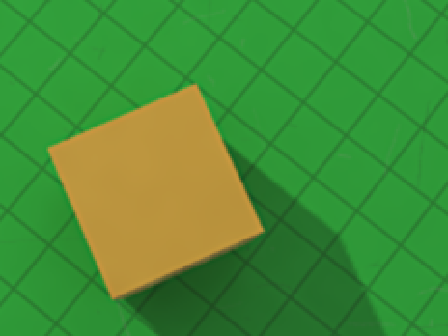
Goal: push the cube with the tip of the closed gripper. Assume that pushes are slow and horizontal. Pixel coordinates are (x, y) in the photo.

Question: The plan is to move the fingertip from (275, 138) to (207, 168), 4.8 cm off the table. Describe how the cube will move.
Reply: It slides along with almost no turn.
